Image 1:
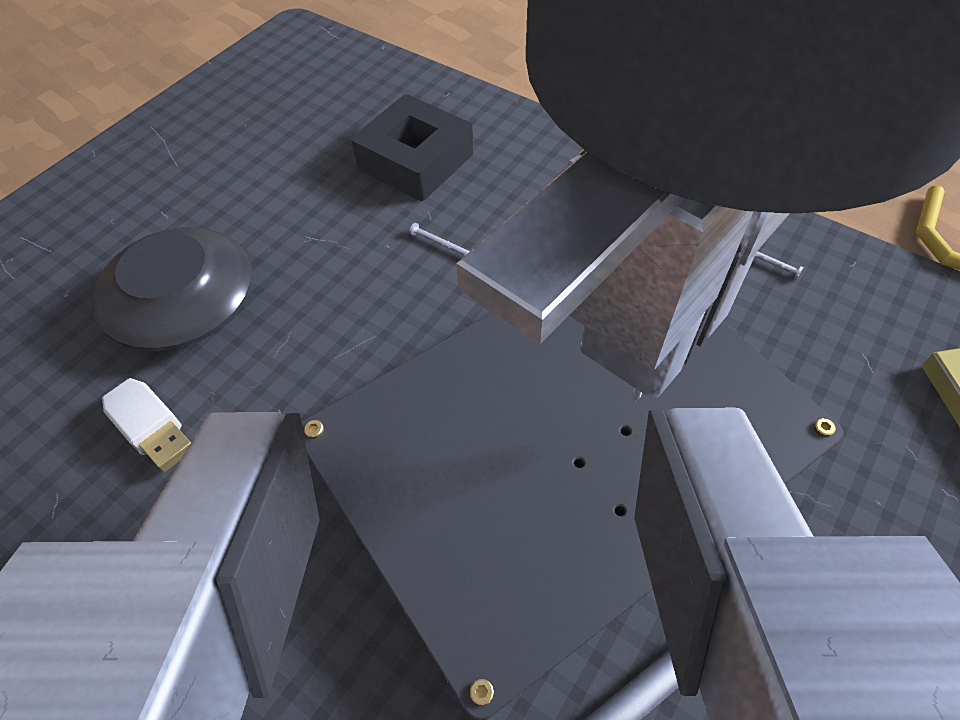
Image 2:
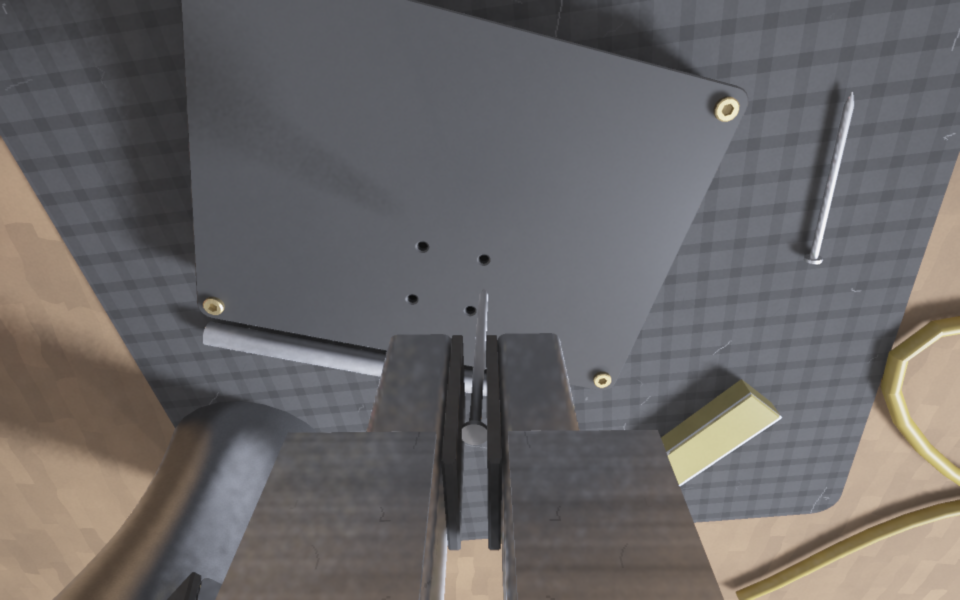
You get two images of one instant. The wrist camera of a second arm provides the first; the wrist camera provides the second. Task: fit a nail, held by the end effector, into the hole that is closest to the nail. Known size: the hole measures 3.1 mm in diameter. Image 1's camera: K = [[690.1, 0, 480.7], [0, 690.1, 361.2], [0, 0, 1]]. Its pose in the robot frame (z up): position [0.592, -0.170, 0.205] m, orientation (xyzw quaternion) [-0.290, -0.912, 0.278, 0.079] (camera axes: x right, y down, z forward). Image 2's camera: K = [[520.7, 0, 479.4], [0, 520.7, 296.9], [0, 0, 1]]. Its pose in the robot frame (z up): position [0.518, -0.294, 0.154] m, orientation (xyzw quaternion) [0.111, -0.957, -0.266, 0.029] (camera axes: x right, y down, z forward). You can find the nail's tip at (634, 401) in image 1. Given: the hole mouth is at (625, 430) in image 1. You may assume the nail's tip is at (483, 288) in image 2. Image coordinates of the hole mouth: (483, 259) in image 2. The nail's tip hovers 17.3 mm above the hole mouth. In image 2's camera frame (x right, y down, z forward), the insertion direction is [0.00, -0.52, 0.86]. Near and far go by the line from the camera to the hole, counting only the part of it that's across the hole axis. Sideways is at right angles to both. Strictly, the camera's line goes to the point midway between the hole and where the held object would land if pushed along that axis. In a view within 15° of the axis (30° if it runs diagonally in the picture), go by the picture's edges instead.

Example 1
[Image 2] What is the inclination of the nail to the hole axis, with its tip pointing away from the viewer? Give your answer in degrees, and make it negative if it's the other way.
0.0
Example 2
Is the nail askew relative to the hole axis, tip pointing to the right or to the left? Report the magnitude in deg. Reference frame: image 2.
right, 2.0°
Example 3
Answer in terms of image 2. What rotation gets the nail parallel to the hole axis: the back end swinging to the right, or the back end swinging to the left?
right
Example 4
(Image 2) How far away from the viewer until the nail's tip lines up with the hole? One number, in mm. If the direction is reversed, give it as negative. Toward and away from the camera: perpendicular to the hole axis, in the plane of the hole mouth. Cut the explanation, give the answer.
0.2
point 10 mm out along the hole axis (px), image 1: (631, 414)
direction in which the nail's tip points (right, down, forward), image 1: [0.04, 0.53, 0.85]
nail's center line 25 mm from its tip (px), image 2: (480, 345)
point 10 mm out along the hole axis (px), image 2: (483, 276)
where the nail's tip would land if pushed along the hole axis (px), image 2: (483, 259)
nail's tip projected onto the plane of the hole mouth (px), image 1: (625, 430)
